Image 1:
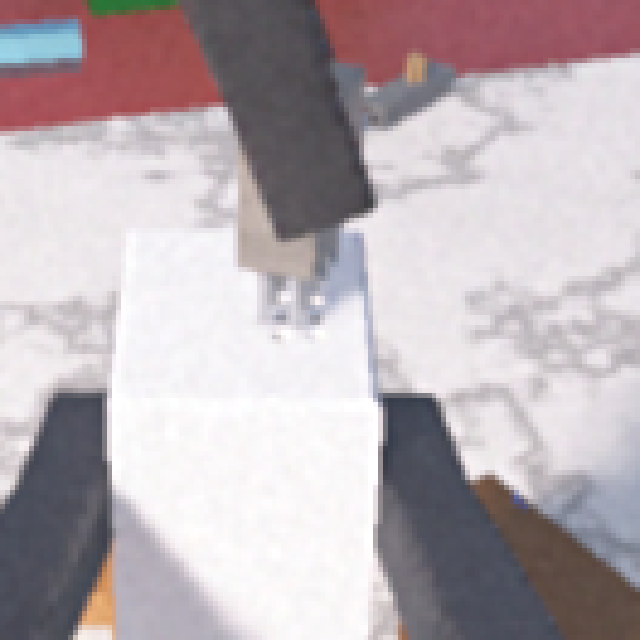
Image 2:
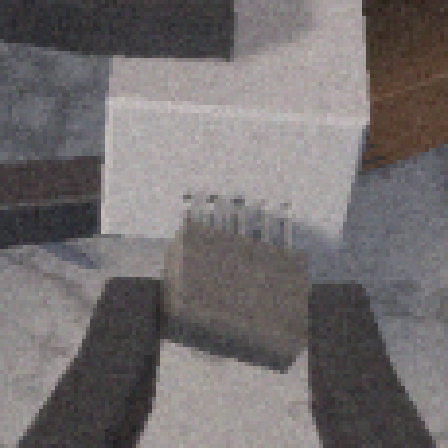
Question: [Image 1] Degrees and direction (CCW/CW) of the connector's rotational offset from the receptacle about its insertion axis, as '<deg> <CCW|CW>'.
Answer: 17 CW
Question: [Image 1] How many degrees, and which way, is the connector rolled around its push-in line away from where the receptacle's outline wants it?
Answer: 17° clockwise.
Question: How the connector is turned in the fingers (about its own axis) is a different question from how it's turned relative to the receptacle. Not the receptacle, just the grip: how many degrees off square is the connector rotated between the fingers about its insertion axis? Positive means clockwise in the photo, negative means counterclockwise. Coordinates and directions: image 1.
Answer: 22°
